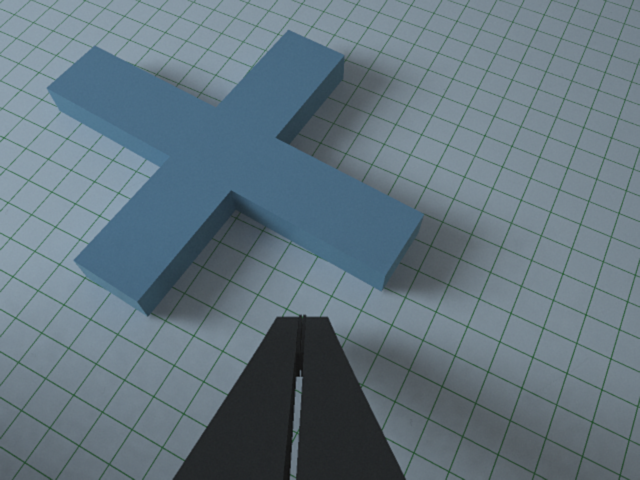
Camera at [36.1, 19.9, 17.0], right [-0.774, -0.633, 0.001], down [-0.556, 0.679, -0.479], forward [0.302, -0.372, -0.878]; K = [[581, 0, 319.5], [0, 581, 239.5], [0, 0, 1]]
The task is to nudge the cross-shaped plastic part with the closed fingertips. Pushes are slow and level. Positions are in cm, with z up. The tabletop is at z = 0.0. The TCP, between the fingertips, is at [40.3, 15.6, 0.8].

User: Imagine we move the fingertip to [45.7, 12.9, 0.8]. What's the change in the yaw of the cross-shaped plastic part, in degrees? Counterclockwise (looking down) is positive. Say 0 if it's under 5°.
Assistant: 0
